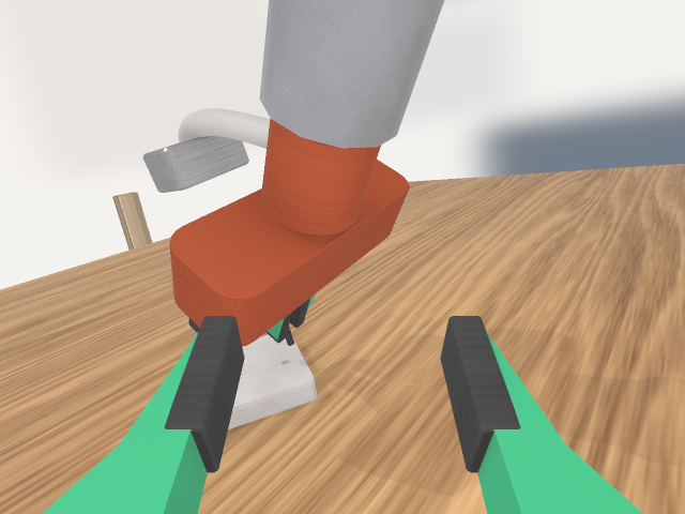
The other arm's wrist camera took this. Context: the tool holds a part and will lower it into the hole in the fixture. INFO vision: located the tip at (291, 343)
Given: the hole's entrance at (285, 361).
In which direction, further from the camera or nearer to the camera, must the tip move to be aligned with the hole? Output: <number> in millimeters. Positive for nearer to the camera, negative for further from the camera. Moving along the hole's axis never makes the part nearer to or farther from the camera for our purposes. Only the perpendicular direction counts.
5
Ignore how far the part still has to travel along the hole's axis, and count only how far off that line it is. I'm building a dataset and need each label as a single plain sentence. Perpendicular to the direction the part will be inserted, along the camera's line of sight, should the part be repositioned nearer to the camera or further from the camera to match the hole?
It should be repositioned nearer to the camera.
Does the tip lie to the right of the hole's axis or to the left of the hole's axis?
Right
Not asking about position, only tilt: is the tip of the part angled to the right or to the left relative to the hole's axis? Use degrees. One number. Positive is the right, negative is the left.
5.4
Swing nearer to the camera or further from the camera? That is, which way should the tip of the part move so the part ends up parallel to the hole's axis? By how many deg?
Hard to tell from this view: probably between 19.0° nearer and 18.0° further. I'd look again from closer, or from another side.
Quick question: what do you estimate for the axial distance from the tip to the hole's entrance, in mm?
9 mm
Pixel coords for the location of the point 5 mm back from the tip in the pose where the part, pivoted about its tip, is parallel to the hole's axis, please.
(289, 336)
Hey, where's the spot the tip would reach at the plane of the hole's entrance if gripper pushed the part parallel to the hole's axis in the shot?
(293, 356)
